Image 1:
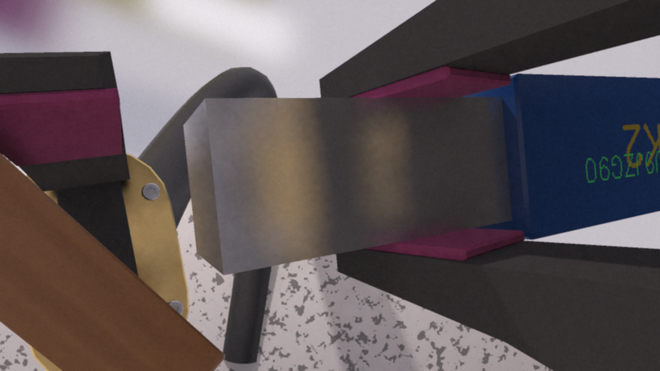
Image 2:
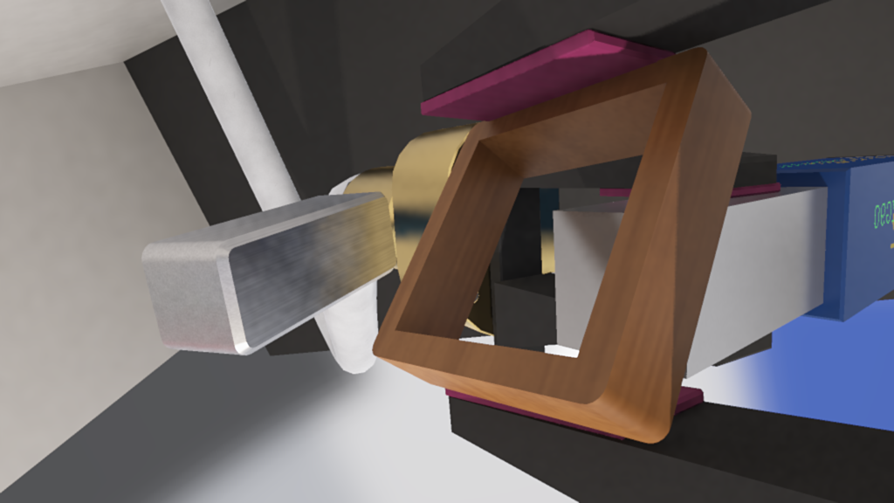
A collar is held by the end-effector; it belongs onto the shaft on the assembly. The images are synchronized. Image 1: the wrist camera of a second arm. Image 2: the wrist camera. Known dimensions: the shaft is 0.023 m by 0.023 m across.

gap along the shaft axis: 14.4 mm
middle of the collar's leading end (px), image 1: (99, 243)
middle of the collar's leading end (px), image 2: (568, 262)
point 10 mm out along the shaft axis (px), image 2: (572, 300)
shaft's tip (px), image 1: (200, 188)
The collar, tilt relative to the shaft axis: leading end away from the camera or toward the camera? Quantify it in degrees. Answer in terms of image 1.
away, 6°
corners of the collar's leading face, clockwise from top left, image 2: (515, 162), (756, 104), (667, 449), (424, 382)
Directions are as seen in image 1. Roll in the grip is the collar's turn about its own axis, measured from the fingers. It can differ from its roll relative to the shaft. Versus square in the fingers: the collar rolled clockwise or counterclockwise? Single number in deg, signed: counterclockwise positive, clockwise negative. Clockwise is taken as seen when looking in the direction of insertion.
-1
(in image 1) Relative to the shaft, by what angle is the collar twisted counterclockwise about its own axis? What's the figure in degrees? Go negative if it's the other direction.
+6
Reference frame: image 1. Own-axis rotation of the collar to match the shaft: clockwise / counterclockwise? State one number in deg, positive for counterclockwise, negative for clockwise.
-6
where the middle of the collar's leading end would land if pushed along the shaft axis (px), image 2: (630, 247)
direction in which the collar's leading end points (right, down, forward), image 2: [0.71, 0.49, 0.50]
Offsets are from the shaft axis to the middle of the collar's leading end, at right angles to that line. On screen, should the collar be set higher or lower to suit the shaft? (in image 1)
higher
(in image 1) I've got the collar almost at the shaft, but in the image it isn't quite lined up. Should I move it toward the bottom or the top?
top
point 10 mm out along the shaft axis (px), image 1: (128, 195)
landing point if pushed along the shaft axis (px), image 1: (201, 228)
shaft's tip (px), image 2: (614, 288)
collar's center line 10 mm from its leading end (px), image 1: (37, 297)
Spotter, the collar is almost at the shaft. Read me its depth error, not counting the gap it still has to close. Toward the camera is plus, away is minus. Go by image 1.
-3.2 mm
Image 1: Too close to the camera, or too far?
Too far.
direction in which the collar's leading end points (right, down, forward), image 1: [0.60, -0.67, 0.43]
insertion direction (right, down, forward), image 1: [0.89, -0.10, 0.44]
